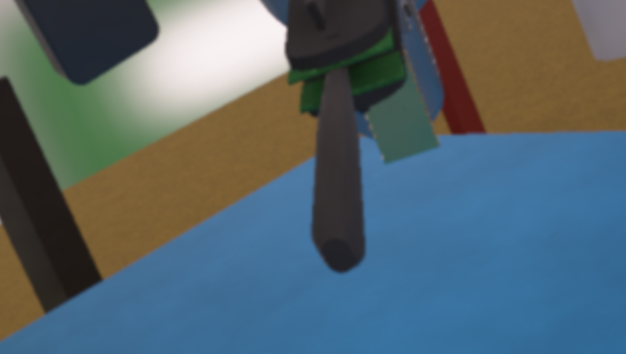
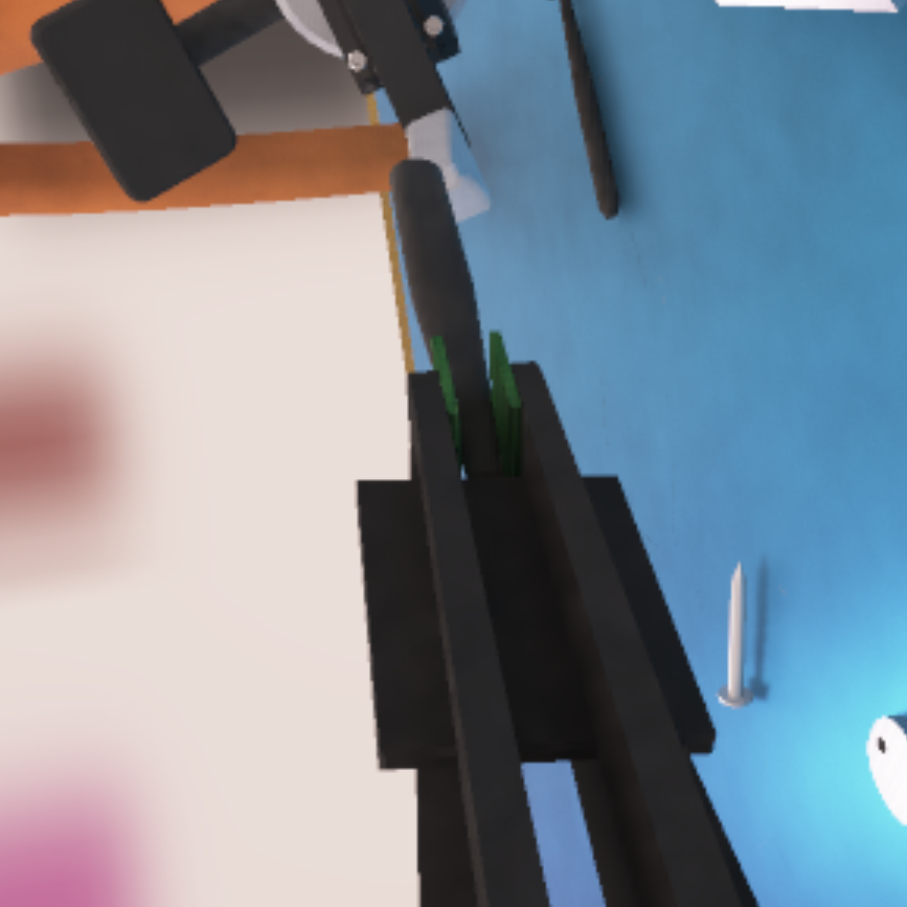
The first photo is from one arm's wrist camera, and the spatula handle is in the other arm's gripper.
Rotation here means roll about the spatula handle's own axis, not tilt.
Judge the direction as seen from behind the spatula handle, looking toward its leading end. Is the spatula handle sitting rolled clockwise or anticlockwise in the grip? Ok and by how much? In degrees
5.2° clockwise
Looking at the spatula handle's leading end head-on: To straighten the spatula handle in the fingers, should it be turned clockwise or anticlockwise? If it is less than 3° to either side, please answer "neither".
clockwise
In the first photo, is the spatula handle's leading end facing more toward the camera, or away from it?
toward
